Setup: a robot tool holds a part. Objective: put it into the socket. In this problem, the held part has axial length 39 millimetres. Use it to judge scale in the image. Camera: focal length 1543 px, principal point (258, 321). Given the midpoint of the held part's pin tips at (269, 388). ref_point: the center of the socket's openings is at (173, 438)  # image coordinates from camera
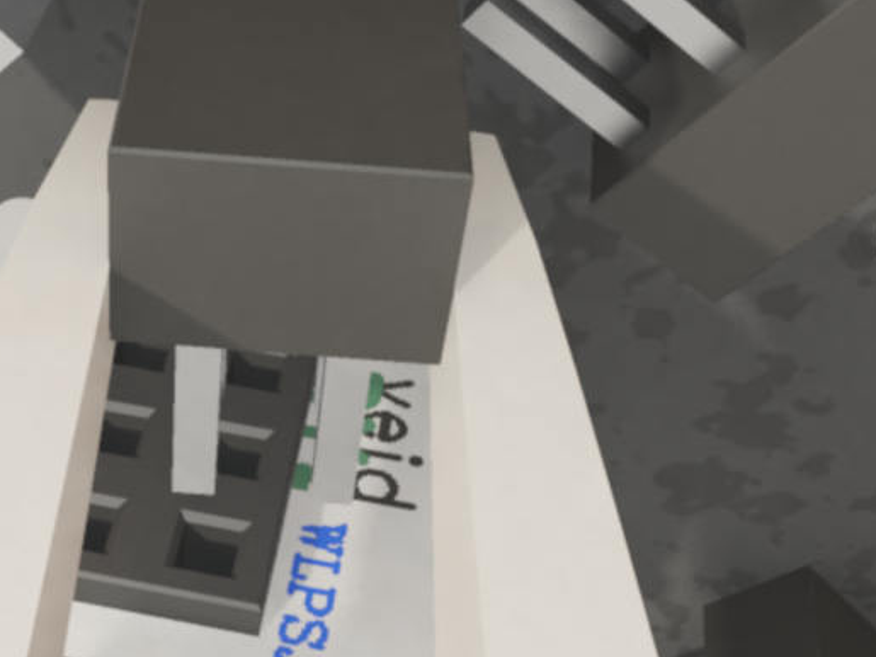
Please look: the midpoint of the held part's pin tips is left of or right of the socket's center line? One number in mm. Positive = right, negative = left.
8.8

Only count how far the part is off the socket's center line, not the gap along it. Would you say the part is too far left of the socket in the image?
No

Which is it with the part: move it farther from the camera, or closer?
Move it farther from the camera, 1.5 mm.

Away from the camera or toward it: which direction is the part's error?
Toward the camera.

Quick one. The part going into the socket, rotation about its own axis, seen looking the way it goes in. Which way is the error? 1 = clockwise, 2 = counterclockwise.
2

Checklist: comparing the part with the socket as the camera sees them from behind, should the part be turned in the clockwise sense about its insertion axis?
Yes

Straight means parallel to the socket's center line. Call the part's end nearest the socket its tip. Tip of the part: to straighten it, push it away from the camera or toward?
Away

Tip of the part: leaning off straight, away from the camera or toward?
Toward

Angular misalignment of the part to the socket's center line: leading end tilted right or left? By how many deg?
1° right

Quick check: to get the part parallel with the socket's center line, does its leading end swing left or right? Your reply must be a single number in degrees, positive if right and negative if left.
-1
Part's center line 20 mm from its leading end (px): (283, 218)
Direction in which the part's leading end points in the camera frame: [-0.05, 0.75, 0.66]

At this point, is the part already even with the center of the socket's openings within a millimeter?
No
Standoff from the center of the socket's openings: 9.5 mm
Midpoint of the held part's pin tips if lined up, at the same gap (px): (176, 370)
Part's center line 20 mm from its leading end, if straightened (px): (286, 223)
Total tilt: 2°
